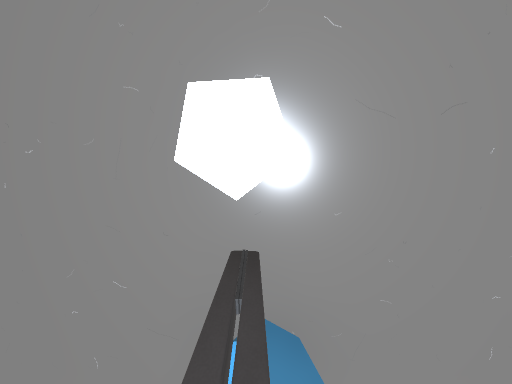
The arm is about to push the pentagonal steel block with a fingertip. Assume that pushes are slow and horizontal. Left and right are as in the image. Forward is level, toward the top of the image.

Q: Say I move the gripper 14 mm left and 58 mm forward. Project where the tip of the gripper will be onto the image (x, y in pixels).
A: [215, 148]

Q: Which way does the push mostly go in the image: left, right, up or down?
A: up

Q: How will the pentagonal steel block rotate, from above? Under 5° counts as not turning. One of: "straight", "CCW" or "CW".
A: CW

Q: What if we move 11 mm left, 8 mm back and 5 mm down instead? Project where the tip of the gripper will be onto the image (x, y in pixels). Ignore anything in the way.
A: [226, 264]

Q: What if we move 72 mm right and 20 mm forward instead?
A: [386, 223]
